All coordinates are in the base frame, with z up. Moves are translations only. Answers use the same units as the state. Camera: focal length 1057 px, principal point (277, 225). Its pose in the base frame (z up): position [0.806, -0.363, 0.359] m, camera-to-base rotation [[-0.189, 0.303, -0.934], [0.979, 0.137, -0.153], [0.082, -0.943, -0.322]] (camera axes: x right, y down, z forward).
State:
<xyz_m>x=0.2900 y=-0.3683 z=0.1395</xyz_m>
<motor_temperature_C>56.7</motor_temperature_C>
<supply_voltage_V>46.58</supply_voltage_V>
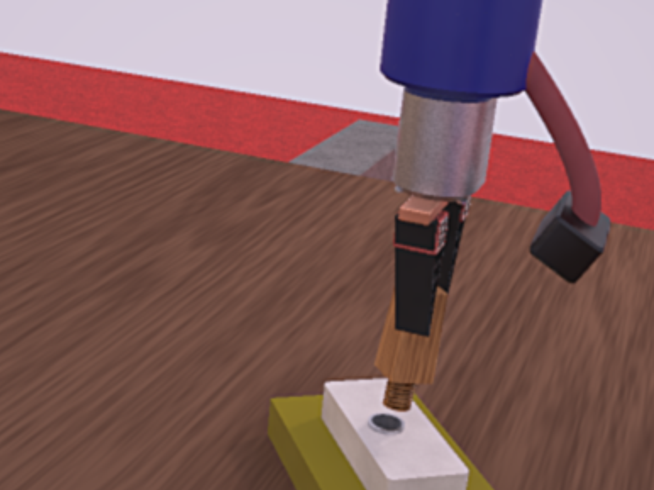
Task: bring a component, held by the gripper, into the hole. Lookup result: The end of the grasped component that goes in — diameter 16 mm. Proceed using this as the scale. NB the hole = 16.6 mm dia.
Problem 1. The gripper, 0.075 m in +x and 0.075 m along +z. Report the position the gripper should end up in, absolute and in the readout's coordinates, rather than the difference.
x=0.3650 y=-0.3683 z=0.2145
